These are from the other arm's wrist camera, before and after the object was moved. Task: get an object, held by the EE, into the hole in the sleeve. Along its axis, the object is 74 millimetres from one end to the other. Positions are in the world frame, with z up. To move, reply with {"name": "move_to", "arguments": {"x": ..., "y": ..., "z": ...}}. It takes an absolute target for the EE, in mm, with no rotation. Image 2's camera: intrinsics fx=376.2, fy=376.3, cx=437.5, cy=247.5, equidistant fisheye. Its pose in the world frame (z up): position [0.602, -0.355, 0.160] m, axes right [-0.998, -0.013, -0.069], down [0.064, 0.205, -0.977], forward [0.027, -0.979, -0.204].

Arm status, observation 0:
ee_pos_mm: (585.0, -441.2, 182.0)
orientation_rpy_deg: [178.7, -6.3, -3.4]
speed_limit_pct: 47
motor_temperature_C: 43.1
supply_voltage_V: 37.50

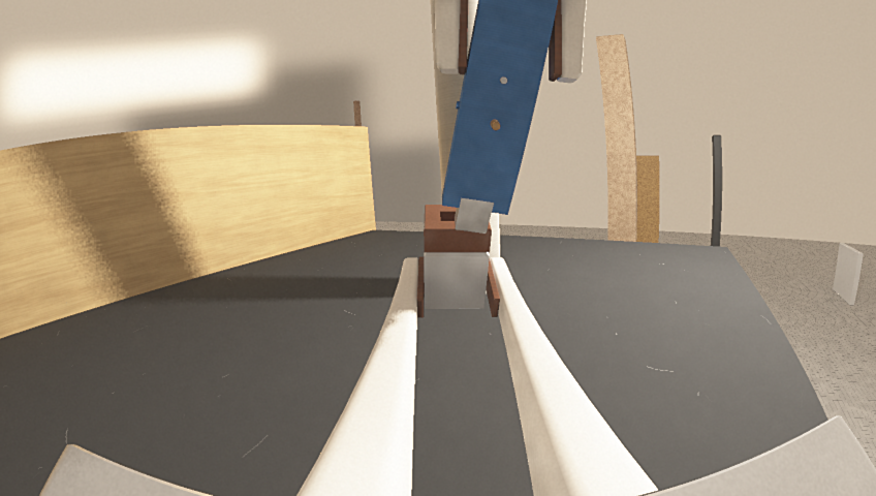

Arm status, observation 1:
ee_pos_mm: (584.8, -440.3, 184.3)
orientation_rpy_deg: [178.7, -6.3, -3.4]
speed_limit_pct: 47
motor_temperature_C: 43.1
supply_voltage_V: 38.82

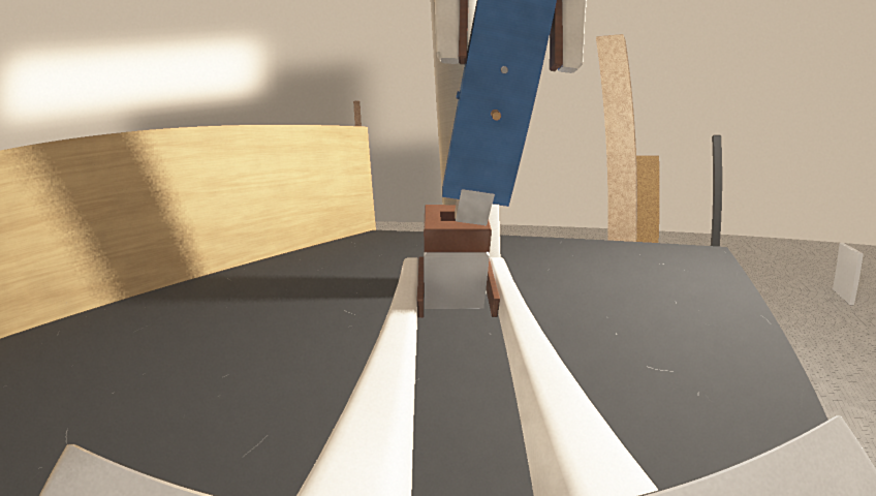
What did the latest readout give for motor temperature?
43.1 C

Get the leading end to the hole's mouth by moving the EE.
{"name": "move_to", "arguments": {"x": 588.4, "y": -449.5, "z": 184.2}}

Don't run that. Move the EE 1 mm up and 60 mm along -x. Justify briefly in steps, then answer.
Now at (584.8, -440.3, 184.3)
Move by (-60.0, 0.0, 1.0)
x: 584.8 - 60.0 = 524.8
y: -440.3 + 0.0 = -440.3
z: 184.3 + 1.0 = 185.3
Final answer: {"name": "move_to", "arguments": {"x": 524.8, "y": -440.3, "z": 185.3}}
